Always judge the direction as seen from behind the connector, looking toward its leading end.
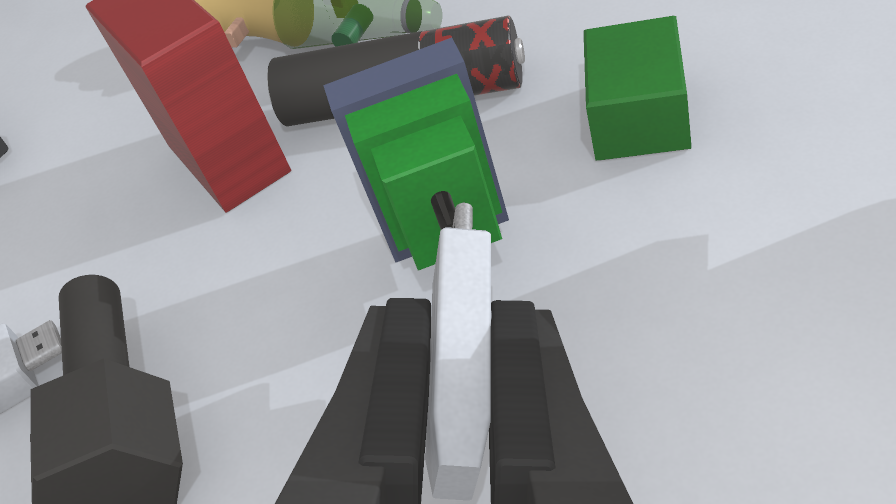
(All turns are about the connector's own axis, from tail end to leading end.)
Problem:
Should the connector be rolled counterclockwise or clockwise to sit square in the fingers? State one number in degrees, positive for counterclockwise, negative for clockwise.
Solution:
5.4
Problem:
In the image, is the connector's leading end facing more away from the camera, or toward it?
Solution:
away
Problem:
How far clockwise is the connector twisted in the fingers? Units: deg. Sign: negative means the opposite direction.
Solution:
5.4
